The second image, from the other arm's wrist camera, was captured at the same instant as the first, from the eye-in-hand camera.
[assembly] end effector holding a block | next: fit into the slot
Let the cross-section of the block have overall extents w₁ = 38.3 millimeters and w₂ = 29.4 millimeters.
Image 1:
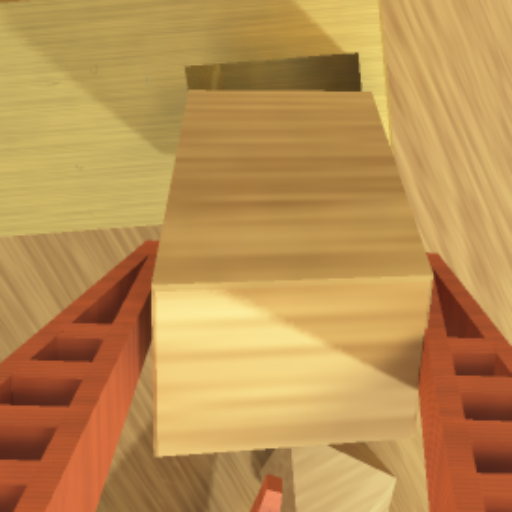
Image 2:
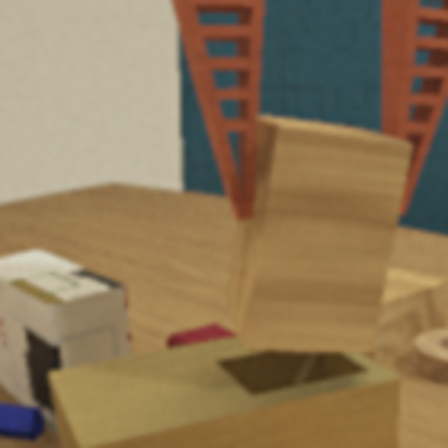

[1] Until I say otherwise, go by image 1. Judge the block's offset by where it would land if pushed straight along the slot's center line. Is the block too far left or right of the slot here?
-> right
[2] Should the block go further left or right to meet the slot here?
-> left
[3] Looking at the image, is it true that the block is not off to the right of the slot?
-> No
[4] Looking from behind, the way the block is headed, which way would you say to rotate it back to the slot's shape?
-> Counterclockwise.
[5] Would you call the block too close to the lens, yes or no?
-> No
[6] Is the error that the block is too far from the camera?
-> Yes
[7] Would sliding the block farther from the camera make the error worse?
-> Yes
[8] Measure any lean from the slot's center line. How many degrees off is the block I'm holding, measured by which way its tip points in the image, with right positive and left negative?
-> -8.9°
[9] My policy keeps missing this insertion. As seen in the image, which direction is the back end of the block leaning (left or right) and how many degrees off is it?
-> Right, 8.9 degrees
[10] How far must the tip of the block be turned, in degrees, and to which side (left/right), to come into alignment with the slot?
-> 8.9 degrees, right
